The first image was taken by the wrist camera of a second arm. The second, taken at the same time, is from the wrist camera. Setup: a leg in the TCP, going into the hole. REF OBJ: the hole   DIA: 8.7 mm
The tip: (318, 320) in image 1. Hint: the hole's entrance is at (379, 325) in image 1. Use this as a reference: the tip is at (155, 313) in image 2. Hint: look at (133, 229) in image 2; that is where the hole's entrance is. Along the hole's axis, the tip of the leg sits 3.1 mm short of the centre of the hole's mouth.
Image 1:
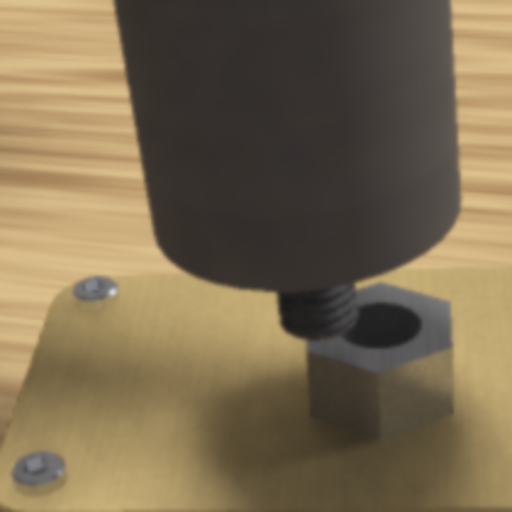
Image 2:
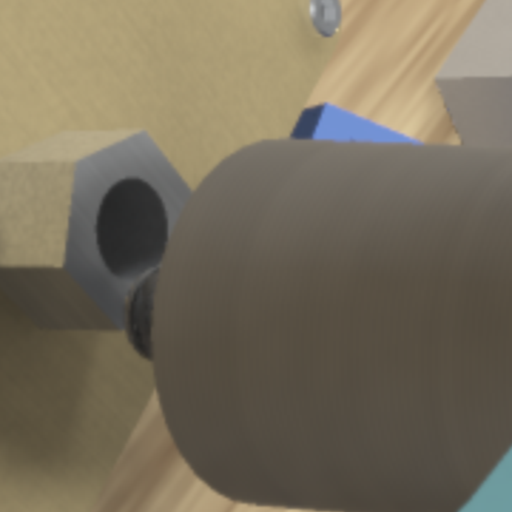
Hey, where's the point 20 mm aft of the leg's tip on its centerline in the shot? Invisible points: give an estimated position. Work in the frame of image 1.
(298, 135)
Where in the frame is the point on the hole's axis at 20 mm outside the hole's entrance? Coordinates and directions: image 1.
(373, 146)
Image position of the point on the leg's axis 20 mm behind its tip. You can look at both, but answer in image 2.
(360, 326)
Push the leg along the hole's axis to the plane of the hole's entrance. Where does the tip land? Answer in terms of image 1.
(320, 346)
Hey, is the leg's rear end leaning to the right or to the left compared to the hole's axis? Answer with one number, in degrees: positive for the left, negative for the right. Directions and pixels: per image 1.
2
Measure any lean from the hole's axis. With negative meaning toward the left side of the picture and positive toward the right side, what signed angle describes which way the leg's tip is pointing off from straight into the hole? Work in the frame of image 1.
+2°
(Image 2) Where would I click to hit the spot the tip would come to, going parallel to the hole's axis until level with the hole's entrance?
(124, 312)
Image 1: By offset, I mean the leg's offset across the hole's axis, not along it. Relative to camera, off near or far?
Near
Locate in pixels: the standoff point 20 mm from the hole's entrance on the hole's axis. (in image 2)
(337, 230)
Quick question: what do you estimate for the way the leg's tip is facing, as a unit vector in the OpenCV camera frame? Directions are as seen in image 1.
[0.09, 0.78, 0.62]
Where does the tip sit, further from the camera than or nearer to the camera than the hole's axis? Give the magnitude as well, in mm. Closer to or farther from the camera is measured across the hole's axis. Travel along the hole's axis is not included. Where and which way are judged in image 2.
nearer, 0.8 mm
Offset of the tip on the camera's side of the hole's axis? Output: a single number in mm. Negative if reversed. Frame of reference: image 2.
0.8
